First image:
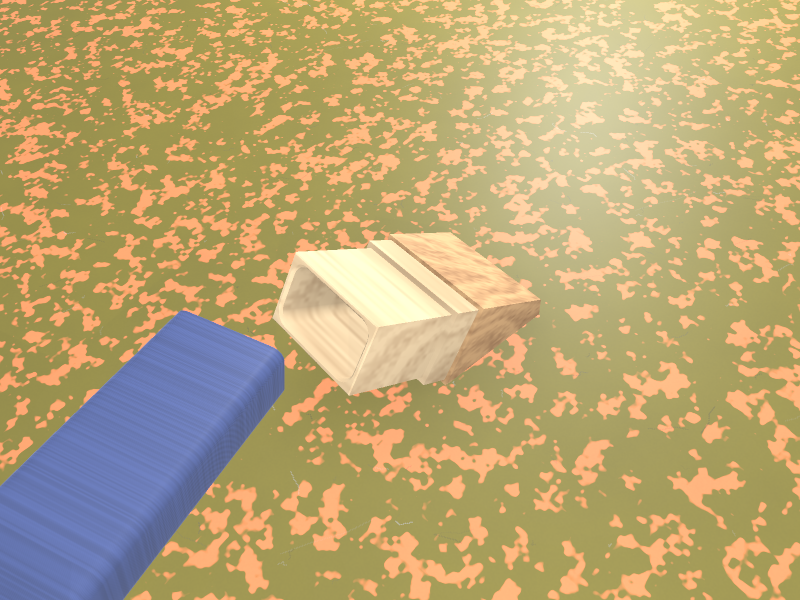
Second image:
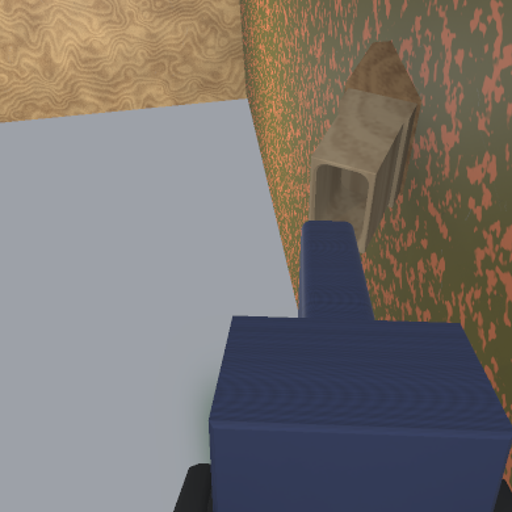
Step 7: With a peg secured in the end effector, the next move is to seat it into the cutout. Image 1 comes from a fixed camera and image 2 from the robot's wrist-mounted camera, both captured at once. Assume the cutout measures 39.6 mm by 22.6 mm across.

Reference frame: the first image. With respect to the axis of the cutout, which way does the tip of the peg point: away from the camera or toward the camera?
away
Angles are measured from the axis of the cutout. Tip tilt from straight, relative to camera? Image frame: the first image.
6° away from the camera.
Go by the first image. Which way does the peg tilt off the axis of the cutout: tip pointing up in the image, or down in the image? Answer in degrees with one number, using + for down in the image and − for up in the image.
-32
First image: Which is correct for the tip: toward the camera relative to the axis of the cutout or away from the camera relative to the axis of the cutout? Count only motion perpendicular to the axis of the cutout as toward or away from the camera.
away
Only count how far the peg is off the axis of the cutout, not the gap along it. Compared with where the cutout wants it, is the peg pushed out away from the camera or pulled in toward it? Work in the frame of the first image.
Pushed out
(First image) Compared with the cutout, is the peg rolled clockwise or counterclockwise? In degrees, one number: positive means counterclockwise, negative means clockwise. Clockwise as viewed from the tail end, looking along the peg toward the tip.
4
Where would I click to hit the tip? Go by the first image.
(231, 352)
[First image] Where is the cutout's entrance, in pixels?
(320, 322)
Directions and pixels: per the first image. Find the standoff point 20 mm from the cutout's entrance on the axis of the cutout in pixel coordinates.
(272, 329)
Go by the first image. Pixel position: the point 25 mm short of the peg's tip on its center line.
(180, 409)
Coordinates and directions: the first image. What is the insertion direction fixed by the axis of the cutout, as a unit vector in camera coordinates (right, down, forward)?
[0.67, -0.09, 0.74]
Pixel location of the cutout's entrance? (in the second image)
(338, 208)
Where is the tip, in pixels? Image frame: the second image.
(325, 266)
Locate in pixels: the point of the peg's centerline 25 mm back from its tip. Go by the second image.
(327, 293)
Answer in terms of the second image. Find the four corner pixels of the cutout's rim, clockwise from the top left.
(316, 163), (369, 177), (359, 249), (312, 234)
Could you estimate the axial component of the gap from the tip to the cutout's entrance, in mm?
33.2 mm
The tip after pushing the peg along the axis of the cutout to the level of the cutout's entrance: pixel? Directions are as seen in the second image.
(353, 213)
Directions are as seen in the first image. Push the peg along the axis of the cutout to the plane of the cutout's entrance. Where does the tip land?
(314, 338)
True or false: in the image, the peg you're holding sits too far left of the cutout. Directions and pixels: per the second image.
False
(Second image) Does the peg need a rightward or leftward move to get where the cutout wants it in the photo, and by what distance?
Leftward, 6.5 mm
